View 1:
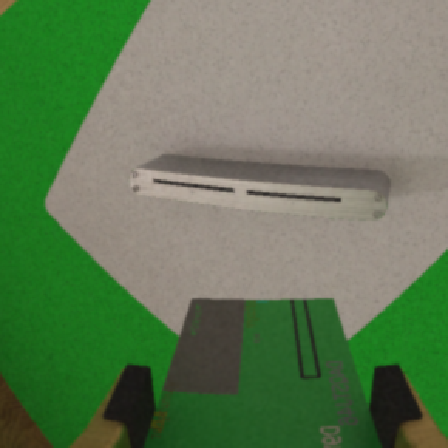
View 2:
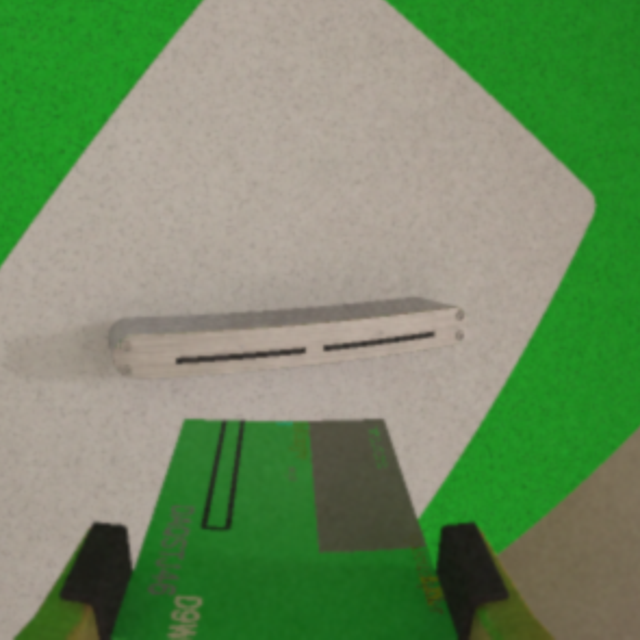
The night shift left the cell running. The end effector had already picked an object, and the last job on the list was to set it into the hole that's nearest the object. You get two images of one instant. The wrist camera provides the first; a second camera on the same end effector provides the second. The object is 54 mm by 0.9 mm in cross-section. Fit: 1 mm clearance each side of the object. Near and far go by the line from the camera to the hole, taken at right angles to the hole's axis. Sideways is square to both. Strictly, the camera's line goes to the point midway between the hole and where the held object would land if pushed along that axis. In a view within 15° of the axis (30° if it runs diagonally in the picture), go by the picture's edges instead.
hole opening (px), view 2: [242, 356]
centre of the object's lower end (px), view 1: [262, 300]
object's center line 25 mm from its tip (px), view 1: [262, 333]

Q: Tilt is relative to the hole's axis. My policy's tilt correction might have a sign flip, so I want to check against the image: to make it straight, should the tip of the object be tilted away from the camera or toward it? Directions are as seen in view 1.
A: The tip should be tilted toward the camera.
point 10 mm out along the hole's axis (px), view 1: [288, 202]
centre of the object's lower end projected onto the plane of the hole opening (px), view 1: [316, 208]
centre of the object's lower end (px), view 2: [284, 421]

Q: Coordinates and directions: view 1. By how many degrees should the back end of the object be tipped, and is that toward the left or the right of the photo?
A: 12.6°, toward the left.

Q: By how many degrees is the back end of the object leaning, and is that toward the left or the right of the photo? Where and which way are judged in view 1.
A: 12.6°, toward the right.
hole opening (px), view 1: [292, 196]
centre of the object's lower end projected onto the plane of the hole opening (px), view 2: [209, 344]
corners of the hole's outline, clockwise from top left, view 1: [246, 189], [341, 197], [341, 202], [246, 194]
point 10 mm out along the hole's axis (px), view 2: [249, 362]
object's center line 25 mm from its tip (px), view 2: [284, 467]
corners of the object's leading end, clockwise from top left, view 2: [189, 418], [378, 418], [378, 421], [189, 421]

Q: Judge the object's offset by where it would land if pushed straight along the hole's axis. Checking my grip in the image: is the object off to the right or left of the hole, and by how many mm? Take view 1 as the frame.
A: Right, 15.2 mm

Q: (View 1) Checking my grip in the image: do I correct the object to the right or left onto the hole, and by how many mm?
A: Left, 15.2 mm

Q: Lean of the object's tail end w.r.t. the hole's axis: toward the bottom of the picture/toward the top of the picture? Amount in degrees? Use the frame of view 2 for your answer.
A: 6.4 degrees down

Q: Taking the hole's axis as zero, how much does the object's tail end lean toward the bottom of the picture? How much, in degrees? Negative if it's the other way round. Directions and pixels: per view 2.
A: +6.4

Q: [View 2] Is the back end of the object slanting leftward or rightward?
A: It slants leftward.

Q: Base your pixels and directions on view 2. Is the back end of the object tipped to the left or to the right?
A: left
